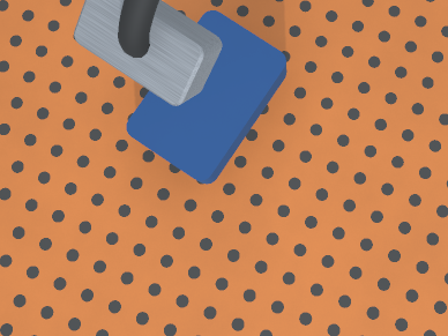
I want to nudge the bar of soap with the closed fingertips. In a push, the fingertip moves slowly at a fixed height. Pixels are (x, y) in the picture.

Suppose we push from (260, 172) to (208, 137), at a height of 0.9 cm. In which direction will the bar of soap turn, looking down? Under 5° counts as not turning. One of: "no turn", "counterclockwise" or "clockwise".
clockwise
